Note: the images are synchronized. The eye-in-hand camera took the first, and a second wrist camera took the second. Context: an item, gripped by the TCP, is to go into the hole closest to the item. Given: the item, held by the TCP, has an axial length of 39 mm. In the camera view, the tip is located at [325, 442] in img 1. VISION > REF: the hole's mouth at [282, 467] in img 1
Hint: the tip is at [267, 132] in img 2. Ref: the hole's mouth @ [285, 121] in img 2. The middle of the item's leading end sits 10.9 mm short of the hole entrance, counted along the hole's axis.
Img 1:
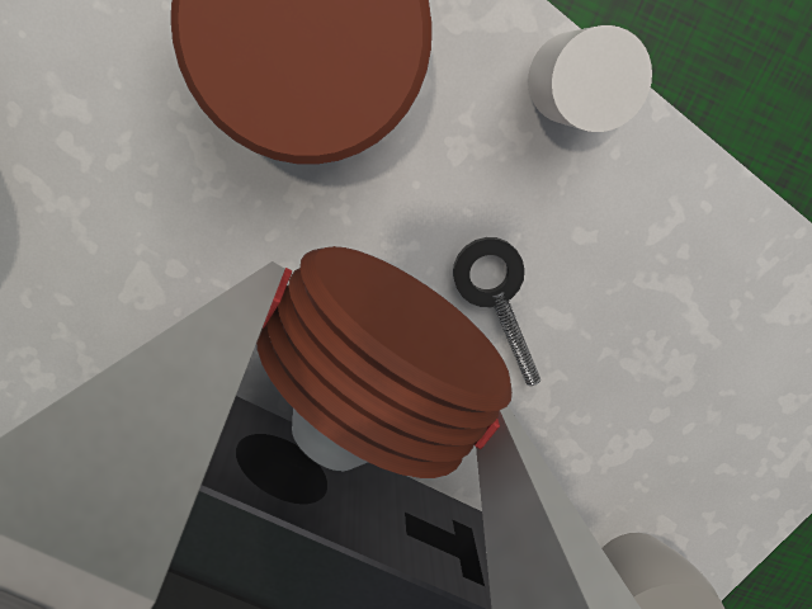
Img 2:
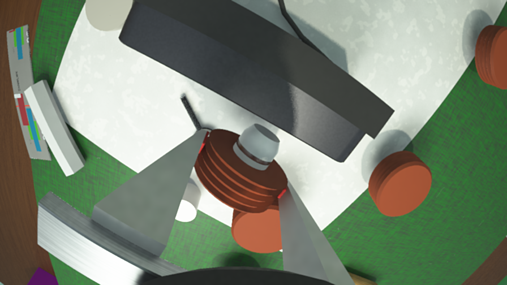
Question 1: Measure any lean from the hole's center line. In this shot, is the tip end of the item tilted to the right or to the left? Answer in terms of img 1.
It's tilted to the left.
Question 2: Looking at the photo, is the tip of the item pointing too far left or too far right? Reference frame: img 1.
It's pointing too far left.
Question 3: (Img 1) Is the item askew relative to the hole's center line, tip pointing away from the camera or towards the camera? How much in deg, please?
2.7° away
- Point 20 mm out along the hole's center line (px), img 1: [322, 401]
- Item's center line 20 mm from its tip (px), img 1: [370, 379]
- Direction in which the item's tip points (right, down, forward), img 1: [-0.55, 0.78, 0.30]
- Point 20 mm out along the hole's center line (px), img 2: [267, 149]
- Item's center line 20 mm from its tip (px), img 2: [248, 159]
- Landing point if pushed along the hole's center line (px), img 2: [277, 117]
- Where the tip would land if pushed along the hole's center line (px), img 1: [303, 477]
